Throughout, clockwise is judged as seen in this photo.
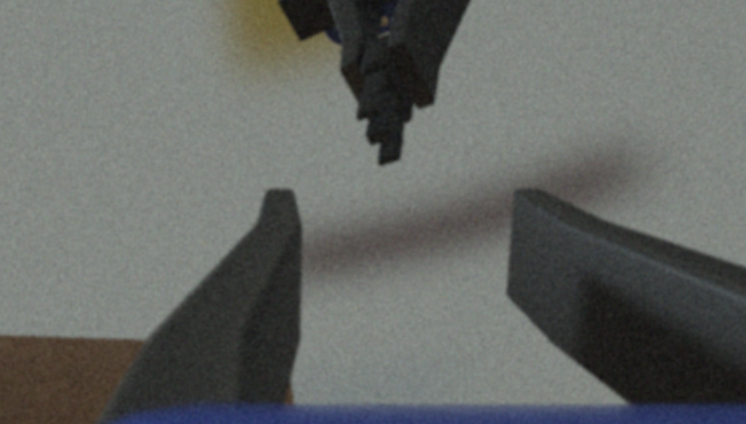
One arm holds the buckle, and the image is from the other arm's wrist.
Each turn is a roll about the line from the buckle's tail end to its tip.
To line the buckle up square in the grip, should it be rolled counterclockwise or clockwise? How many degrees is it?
Counterclockwise, 2°

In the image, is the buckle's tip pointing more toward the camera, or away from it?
Toward
